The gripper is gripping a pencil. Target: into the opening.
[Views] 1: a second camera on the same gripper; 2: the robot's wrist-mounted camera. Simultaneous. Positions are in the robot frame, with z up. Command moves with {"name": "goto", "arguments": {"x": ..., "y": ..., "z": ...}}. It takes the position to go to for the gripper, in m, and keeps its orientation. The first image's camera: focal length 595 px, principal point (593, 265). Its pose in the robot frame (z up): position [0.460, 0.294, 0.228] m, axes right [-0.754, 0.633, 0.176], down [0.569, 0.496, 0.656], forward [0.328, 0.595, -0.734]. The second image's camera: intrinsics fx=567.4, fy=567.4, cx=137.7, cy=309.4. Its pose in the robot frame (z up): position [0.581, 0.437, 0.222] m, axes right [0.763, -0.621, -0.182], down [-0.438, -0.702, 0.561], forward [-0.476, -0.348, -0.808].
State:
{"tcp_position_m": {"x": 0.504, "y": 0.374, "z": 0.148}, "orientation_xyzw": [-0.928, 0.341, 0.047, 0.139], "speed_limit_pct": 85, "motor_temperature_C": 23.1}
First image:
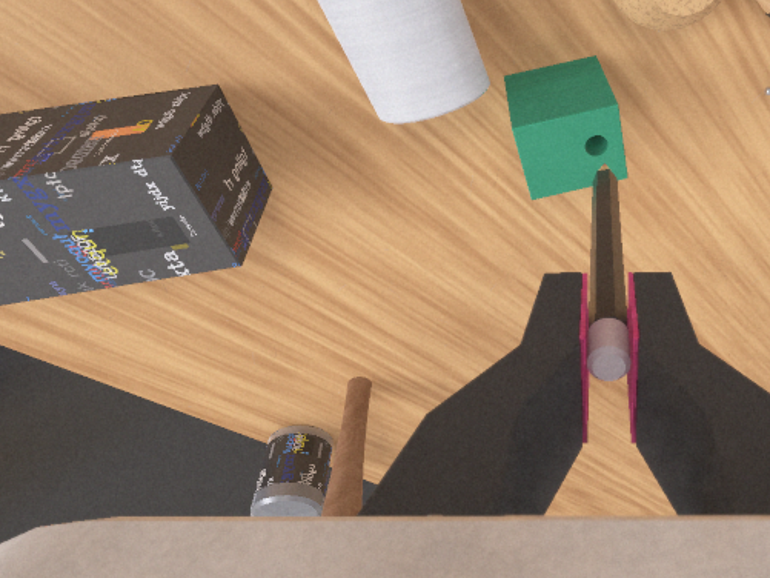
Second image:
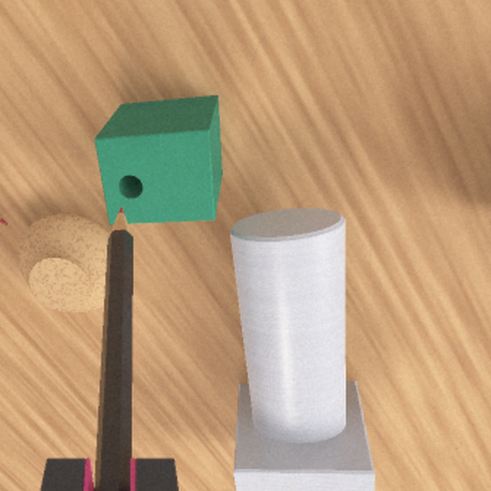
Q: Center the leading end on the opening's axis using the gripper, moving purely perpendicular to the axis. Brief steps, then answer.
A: Now at {"x": 0.504, "y": 0.374, "z": 0.148}
Move by {"x": 0.001, "y": 0.001, "z": 0.000}
x: 0.504 + 0.001 = 0.505
y: 0.374 + 0.001 = 0.375
z: 0.148 + 0.000 = 0.148
Final answer: {"name": "goto", "arguments": {"x": 0.505, "y": 0.375, "z": 0.148}}

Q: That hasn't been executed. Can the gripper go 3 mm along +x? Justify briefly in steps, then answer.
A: Now at {"x": 0.504, "y": 0.374, "z": 0.148}
Move by {"x": 0.003, "y": 0.000, "z": 0.000}
x: 0.504 + 0.003 = 0.507
y: 0.374 + 0.000 = 0.374
z: 0.148 + 0.000 = 0.148
Final answer: {"name": "goto", "arguments": {"x": 0.507, "y": 0.374, "z": 0.148}}
